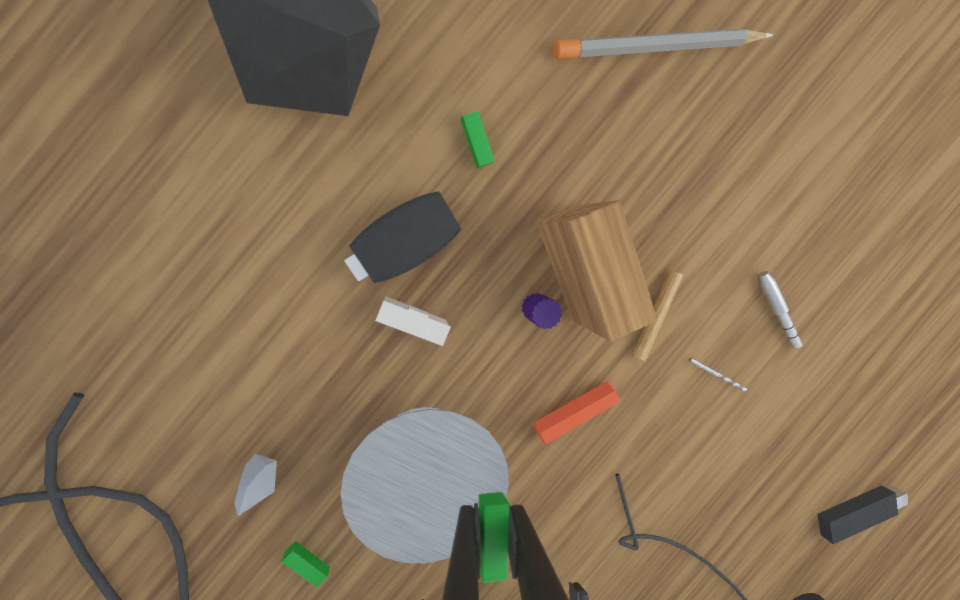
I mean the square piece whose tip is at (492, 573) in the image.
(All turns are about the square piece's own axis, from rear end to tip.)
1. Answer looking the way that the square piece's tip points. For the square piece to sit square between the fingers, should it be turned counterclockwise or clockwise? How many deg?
11.5 degrees clockwise
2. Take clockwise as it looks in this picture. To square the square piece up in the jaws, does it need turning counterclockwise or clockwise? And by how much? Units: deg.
11.5 degrees clockwise
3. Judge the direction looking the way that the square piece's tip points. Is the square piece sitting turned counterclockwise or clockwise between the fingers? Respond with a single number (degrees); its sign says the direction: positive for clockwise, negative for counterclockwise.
-11.5
